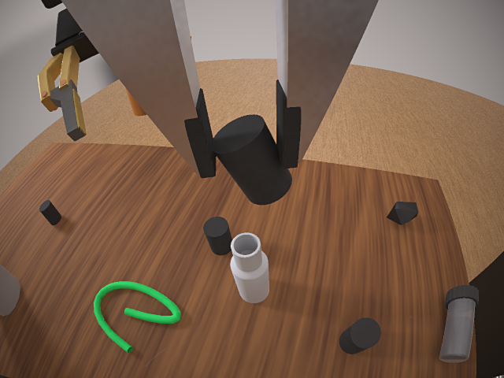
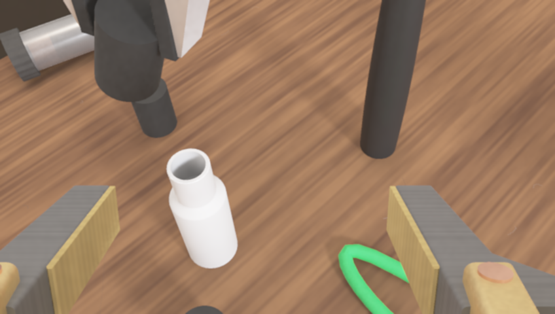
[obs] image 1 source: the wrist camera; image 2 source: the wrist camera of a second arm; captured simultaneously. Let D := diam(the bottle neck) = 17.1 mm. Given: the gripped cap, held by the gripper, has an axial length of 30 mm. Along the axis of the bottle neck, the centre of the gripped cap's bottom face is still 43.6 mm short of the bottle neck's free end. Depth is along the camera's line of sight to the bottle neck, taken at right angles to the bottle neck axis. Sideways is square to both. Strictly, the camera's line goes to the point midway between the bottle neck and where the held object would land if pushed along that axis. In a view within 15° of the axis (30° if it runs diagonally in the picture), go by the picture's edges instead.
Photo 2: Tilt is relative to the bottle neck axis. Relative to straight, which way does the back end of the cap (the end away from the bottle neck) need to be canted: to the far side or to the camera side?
Far side
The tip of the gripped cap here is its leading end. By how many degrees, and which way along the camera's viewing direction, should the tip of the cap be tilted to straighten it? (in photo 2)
14° toward the camera
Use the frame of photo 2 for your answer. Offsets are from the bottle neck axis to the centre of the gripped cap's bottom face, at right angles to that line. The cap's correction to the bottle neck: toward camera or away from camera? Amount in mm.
Toward camera, 10.4 mm.
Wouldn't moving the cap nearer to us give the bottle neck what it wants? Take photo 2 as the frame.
Yes
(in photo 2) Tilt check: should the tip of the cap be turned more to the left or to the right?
right
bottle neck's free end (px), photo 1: [245, 244]
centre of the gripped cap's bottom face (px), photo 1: [268, 185]
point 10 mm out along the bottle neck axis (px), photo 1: [243, 234]
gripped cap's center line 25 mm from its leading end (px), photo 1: [242, 142]
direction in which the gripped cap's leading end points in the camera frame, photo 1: [0.43, 0.62, 0.66]
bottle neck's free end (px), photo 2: [188, 165]
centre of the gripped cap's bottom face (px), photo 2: [127, 75]
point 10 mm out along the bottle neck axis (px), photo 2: [183, 150]
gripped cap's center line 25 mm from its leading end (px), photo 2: [132, 25]
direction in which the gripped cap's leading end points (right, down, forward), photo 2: [-0.29, 0.46, 0.84]
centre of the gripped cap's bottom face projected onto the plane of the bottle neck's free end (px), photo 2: [157, 154]
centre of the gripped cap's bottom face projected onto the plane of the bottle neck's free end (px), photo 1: [270, 241]
